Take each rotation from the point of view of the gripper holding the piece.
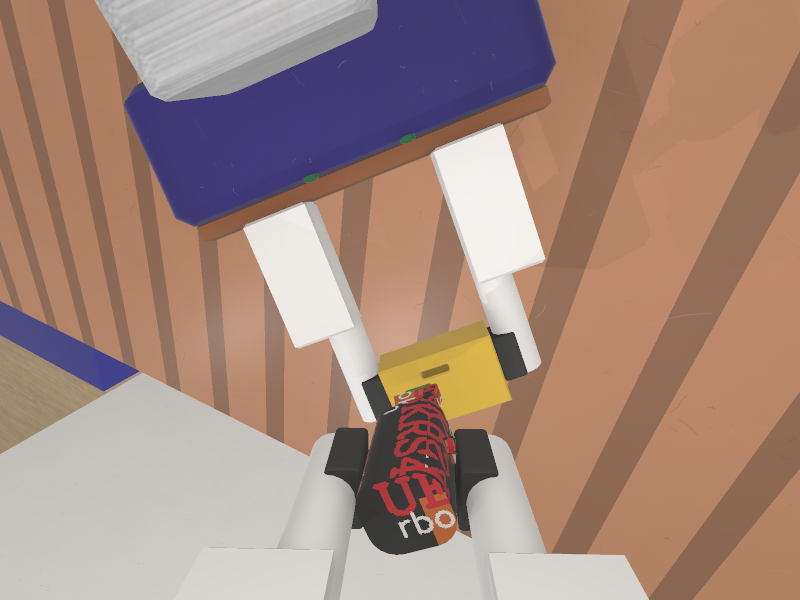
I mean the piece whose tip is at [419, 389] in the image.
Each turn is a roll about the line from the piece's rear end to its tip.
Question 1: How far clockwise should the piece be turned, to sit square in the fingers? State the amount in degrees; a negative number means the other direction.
21
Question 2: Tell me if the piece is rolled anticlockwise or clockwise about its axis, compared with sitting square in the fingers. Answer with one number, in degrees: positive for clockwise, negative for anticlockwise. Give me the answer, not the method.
-21
